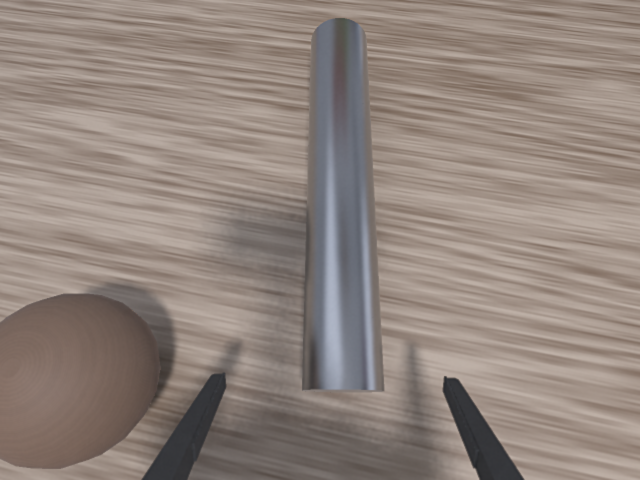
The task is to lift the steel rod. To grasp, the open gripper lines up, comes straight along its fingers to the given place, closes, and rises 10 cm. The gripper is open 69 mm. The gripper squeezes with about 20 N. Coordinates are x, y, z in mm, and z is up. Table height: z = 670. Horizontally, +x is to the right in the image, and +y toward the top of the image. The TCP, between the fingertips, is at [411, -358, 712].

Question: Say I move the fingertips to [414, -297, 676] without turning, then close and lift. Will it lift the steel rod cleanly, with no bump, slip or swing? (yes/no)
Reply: no

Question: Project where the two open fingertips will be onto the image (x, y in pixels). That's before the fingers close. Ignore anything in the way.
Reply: [264, 244] and [413, 245]
